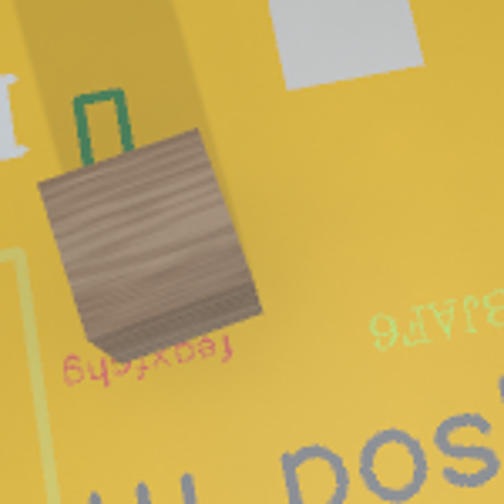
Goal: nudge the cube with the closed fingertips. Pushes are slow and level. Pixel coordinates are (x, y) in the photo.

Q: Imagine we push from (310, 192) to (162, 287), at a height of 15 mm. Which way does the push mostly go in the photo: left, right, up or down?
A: left

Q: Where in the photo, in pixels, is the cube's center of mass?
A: (157, 252)

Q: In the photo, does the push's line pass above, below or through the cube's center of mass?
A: Below it

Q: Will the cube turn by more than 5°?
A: Yes
